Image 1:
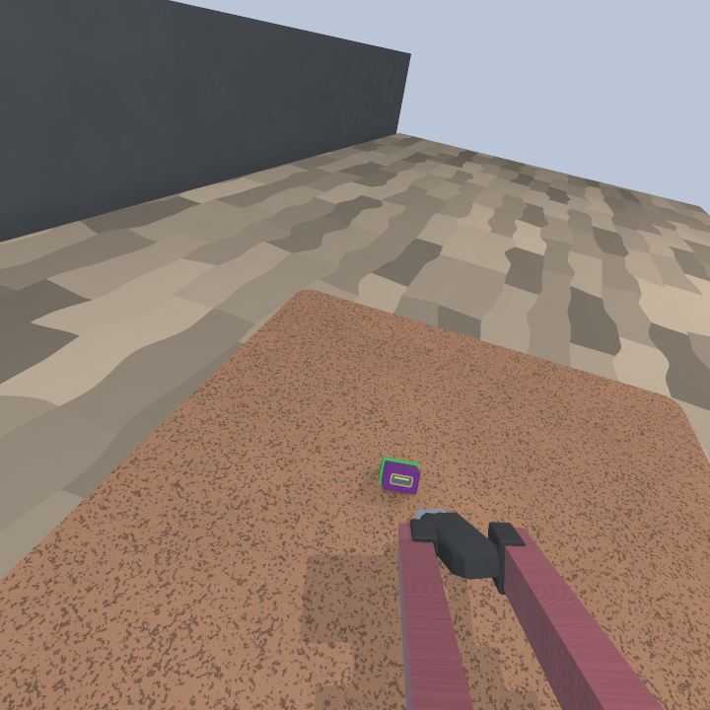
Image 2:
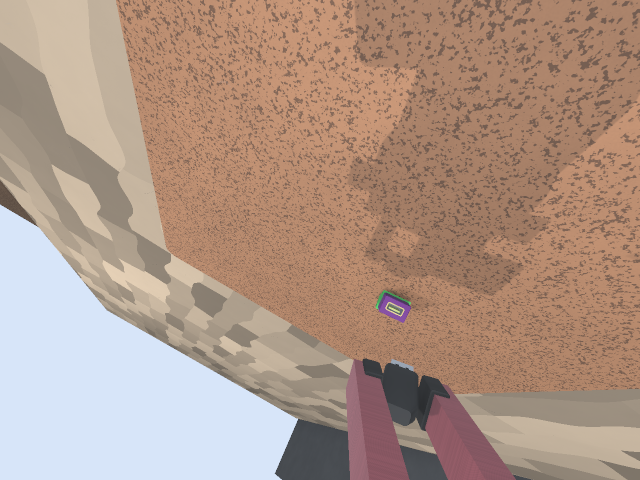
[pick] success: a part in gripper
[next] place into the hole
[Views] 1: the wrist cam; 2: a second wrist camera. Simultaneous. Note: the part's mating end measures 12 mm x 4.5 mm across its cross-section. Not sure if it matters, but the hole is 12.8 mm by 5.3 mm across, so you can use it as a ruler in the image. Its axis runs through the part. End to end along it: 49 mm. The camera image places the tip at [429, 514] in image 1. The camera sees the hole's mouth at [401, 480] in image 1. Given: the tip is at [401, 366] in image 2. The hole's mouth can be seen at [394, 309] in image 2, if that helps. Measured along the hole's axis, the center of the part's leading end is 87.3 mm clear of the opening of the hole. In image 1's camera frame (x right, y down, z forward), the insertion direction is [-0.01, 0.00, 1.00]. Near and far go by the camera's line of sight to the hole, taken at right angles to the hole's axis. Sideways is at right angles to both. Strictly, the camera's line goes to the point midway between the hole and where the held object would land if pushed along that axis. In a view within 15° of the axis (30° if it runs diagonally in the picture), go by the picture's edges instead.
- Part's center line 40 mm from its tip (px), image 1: [470, 555]
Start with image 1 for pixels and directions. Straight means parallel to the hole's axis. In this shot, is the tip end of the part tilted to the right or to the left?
It's tilted to the left.
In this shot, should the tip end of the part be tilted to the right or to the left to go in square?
It should be tilted to the right.
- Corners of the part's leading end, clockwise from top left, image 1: [415, 509], [442, 508], [442, 518], [415, 520]
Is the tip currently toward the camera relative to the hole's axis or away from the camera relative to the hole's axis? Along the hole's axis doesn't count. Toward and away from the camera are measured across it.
Toward
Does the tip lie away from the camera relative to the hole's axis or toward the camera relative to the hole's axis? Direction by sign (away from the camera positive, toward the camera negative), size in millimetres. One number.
-10
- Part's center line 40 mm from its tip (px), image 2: [396, 403]
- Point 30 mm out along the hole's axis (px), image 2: [399, 318]
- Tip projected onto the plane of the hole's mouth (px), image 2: [388, 322]
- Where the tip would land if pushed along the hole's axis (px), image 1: [405, 461]
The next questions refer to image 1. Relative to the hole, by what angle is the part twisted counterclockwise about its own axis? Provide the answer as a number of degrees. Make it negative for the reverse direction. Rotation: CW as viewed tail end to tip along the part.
10
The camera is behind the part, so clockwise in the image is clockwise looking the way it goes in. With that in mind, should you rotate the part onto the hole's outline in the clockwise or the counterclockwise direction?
Rotate it in the clockwise direction.
